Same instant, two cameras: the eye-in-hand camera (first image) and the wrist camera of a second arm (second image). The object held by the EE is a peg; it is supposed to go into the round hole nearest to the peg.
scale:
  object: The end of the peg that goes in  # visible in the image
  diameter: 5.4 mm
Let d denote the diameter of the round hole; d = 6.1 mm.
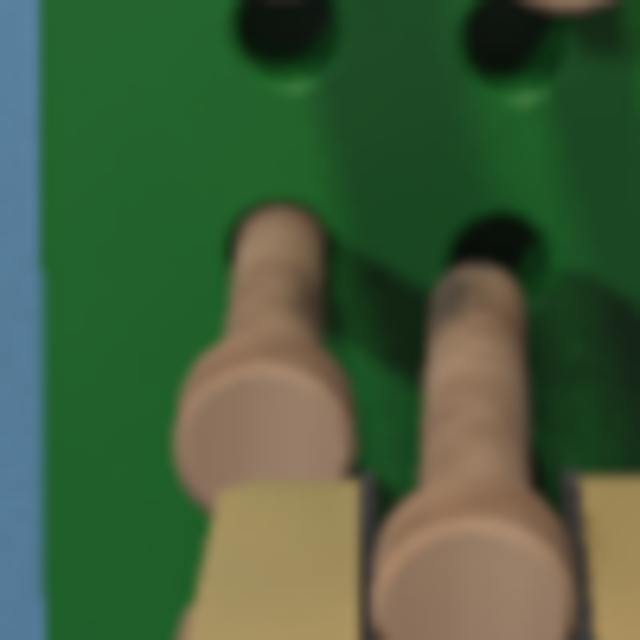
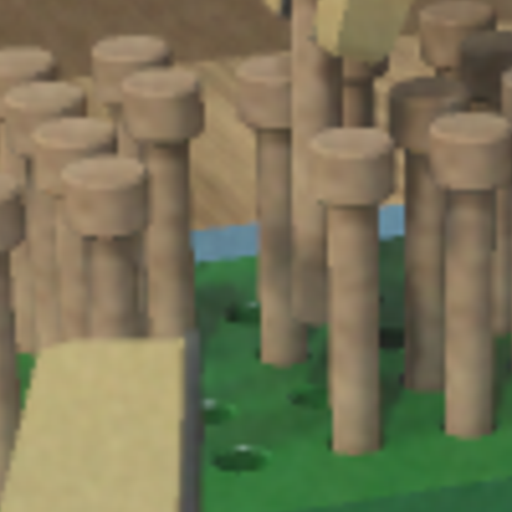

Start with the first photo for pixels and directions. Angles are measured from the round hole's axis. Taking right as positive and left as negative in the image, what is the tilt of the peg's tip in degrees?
2°
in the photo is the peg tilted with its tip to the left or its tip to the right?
right
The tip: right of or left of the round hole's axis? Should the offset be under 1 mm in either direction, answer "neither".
Left
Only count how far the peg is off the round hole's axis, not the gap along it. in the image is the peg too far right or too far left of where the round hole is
too far left
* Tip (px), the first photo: (477, 310)
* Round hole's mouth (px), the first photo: (501, 267)
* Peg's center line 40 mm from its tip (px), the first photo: (473, 577)
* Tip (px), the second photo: (317, 314)
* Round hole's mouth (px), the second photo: (319, 395)
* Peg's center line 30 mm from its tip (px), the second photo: (316, 54)
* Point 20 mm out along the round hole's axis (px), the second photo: (315, 229)
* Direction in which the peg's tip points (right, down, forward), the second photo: [0.00, 0.84, 0.54]
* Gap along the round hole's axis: 0.011 m
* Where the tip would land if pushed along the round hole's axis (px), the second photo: (319, 402)
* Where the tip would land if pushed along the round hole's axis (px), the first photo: (471, 257)
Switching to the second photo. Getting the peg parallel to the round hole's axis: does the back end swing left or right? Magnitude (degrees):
Left, 1°
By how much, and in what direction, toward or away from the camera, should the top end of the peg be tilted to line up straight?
2° away from the camera
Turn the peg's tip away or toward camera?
toward
